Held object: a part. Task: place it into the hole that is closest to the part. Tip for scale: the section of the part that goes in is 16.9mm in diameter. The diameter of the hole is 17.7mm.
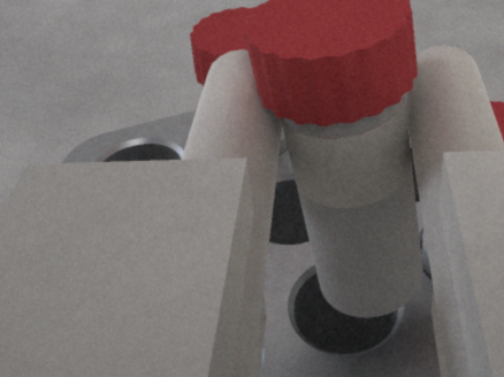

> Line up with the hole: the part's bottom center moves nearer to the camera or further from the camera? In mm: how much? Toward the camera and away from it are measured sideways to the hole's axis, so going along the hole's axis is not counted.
0 mm
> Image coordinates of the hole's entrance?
(346, 302)
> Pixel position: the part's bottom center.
(371, 276)
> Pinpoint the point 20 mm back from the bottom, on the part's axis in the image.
(356, 184)
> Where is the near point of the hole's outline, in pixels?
(343, 350)
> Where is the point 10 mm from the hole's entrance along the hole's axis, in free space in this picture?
(346, 261)
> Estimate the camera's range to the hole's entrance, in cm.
11.7 cm
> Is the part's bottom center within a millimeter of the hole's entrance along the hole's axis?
no
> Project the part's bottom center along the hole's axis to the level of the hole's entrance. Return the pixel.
(370, 303)
